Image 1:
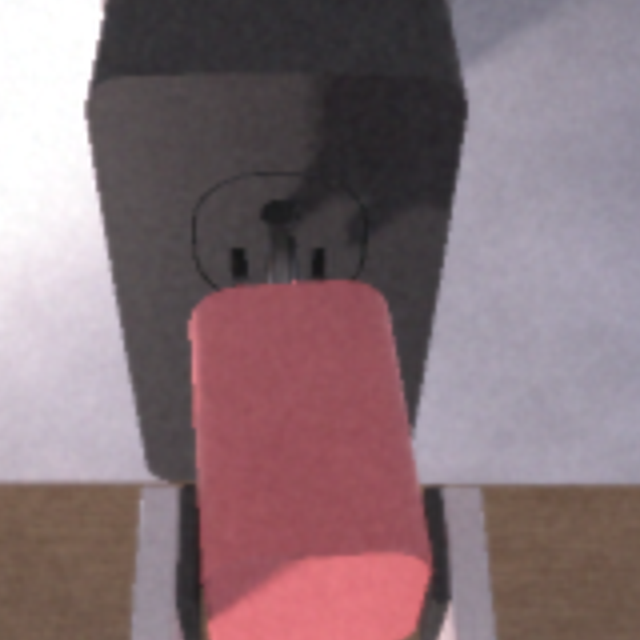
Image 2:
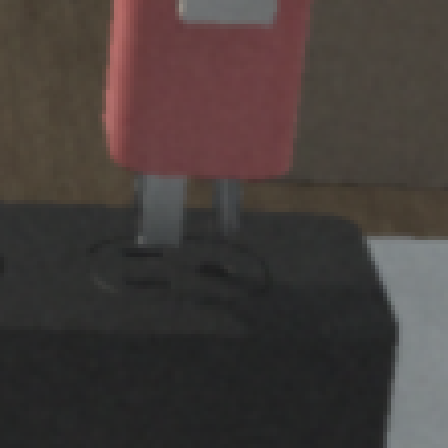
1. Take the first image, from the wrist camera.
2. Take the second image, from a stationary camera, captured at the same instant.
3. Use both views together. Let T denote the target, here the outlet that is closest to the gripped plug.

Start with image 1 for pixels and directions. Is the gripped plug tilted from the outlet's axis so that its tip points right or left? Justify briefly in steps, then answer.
Tip at (280,268)
50 mm back along its center line: (312,561)
If it were straight, that would be at (280,563)
The difference has a component of 32.0 px right
At about 7.93 px/mm, that's 32.0 / 7.93 = 4.0 mm
Its back end leans asin(4.0 / 50) = 5° that way, so its tip points left
Final answer: Left
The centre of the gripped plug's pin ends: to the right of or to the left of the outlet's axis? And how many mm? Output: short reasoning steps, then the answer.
Tip at (280,268), outlet at (279,241)
Gap along the axis ≈ 6.7 mm
Pushed straight in, it lands at (280,237)
Its miss has a component of 0.3 px right
Scale that way ≈ 6.45 px/mm
Offset = 0.3 / 6.45 = 0.0 mm
Final answer: 0.0 mm
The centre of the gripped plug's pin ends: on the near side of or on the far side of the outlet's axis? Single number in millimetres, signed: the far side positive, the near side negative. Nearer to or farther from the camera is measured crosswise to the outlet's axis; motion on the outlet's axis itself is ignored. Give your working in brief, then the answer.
Image 1: tip at (280,268), outlet at (279,241)
Image 2: tip at (187,230), outlet at (178,268)
Let g be the gap along the axis, d the offset away from image 1's camera, and s the offset to the right in image 1
s ≈ 0.0 mm
In image 1 it looks 4.2 mm out along the axis: 0.72 g + 0.7 d = 4.2
In image 2 it looks 0.9 mm across the axis (right is positive): -0.99 d + 0.13 s = 0.9
Solving: g = 6.7 mm, d = -0.9 mm
Final answer: -0.9
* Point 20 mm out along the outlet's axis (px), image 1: (279,340)
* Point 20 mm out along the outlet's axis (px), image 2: (188,151)
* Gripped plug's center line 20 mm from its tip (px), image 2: (199,115)
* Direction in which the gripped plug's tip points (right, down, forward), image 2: [-0.08, 0.87, 0.48]
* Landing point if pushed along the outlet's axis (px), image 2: (184,269)
